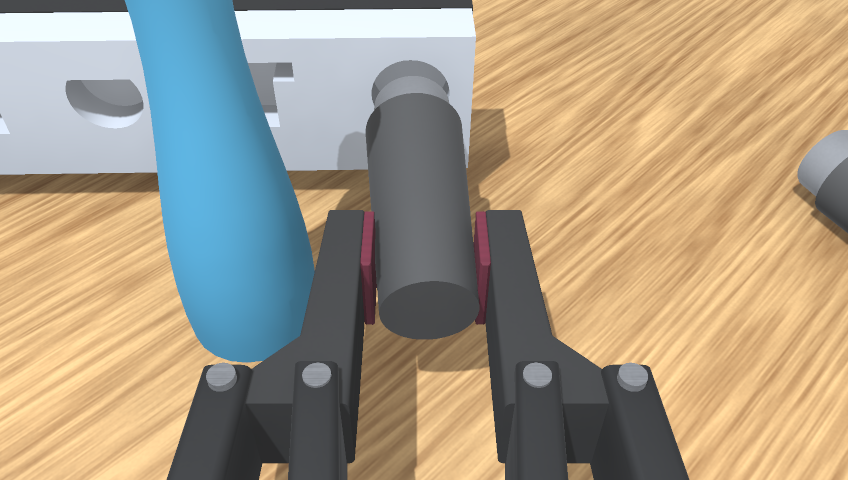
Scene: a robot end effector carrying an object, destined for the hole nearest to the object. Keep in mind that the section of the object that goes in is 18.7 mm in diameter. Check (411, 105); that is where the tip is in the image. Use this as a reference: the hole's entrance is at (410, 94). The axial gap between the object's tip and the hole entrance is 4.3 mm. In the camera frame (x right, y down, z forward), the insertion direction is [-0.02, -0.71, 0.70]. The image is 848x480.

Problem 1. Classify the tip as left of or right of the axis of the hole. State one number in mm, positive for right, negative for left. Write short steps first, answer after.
Tip at (411, 105), hole at (410, 94)
Gap along the axis ≈ 4.3 mm
Pushed straight in, it lands at (411, 95)
Its miss has a component of 0.8 px right
Scale that way ≈ 3.95 px/mm
Offset = 0.8 / 3.95 = 0.2 mm
Answer: 0.2

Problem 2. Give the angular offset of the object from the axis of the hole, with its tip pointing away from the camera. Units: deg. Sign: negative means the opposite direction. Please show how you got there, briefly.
If it were straight, the object would be seen about 35° from end-on
It's seen about 39° from end-on
Its tail end leans 39 - 35 = 4° away from the camera, so its tip points toward the camera
Answer: -4

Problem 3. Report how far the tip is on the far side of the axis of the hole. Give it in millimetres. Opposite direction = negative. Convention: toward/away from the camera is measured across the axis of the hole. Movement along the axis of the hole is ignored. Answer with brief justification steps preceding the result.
Tip at (411, 105), hole at (410, 94)
Gap along the axis ≈ 4.3 mm
Pushed straight in, it lands at (411, 95)
Its miss has a component of 0.8 px away from the camera
Scale that way ≈ 3.34 px/mm
Offset = 0.8 / 3.34 = 0.2 mm
Answer: 0.2

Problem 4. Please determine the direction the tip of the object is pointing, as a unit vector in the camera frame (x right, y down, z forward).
[-0.06, -0.76, 0.65]
